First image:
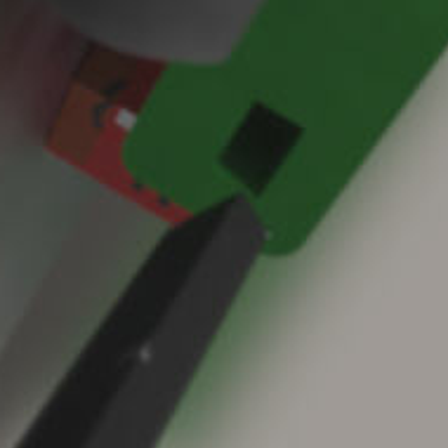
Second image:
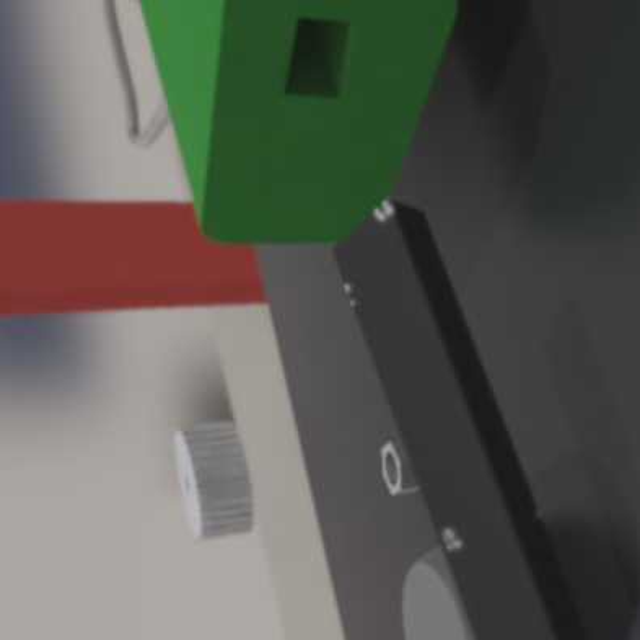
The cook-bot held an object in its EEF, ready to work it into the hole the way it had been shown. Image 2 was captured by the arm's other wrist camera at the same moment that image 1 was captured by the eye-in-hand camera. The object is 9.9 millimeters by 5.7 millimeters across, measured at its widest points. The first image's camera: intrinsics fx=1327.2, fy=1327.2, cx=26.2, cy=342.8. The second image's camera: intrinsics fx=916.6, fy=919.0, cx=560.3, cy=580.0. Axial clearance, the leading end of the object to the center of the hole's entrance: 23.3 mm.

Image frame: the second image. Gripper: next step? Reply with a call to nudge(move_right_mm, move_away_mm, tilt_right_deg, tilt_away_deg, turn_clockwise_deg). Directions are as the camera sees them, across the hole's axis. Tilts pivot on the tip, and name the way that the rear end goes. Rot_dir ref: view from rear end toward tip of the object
nudge(-0.3, -0.6, -3, -4, -28)

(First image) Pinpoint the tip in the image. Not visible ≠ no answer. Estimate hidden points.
[217, 231]

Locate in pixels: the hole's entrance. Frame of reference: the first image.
[257, 150]

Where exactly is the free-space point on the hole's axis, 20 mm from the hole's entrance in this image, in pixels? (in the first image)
[226, 223]

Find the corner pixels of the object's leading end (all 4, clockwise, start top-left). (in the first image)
[167, 228], [242, 189], [269, 234], [194, 270]

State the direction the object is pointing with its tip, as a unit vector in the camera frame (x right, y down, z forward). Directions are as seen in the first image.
[0.36, -0.46, 0.82]

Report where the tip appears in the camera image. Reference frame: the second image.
[377, 230]

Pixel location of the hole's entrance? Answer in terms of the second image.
[320, 60]

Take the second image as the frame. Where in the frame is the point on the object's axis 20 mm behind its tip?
[436, 387]

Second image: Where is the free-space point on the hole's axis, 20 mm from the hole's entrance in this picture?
[365, 203]

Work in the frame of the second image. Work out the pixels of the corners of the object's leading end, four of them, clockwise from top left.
[331, 249], [388, 198], [423, 210], [367, 258]

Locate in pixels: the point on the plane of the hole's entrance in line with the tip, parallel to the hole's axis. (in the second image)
[324, 63]

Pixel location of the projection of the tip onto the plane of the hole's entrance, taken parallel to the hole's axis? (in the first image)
[254, 145]
